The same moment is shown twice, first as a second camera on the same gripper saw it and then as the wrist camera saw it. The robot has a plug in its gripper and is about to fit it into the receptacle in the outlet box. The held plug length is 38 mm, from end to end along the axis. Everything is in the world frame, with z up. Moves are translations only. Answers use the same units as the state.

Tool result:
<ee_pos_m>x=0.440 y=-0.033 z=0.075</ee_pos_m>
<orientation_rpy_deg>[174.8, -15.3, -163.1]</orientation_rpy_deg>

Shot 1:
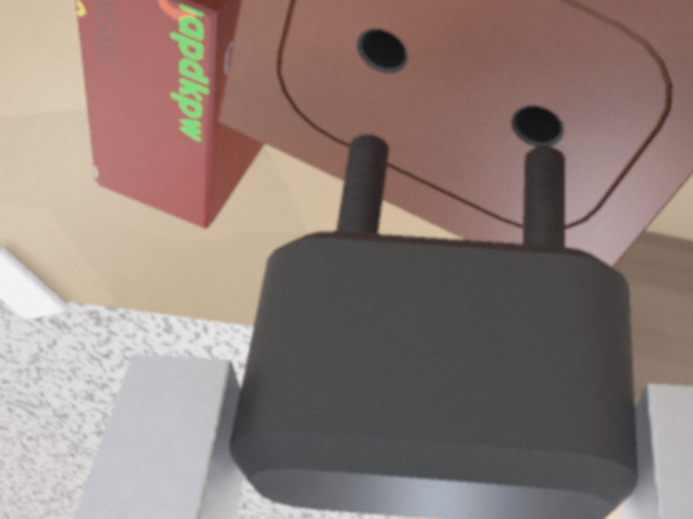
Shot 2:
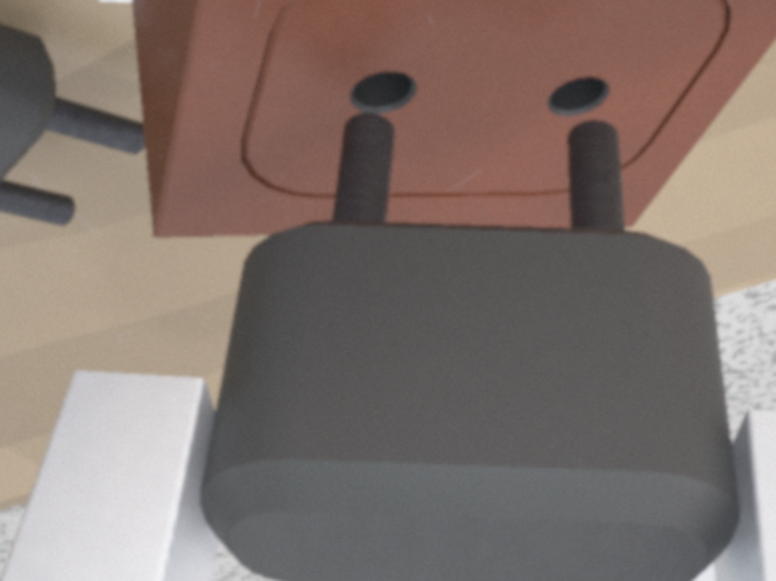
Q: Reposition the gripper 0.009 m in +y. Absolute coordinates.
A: x=0.440 y=-0.024 z=0.075
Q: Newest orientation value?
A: [174.8, -15.3, -163.1]
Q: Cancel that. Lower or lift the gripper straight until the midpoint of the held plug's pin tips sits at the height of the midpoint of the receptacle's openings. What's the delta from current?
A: x=0.000 y=0.000 z=-0.006
